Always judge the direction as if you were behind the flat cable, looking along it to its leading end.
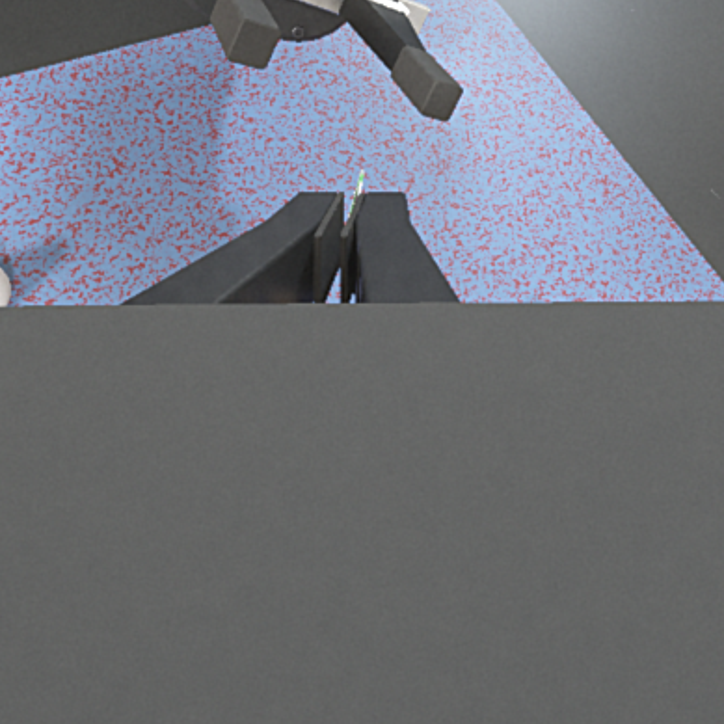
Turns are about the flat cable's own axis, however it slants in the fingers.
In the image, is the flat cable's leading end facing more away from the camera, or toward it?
Away

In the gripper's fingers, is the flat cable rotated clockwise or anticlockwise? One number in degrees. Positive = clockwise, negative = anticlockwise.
15
